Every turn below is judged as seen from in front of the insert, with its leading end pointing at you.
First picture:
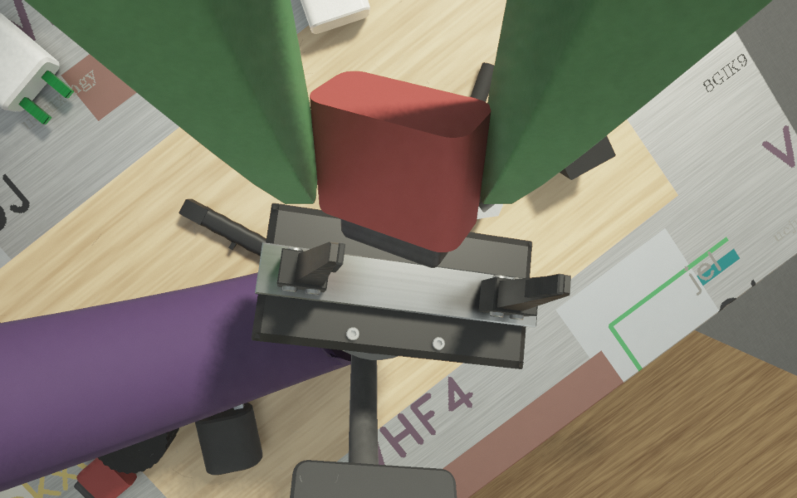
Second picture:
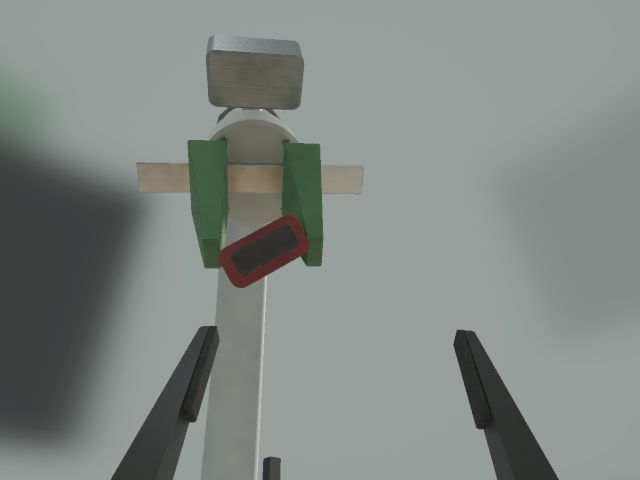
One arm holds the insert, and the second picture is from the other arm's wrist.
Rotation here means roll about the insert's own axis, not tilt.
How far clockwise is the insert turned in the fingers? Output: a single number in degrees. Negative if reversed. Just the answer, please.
-28

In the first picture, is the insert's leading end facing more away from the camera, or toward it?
away

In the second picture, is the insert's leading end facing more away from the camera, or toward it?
toward
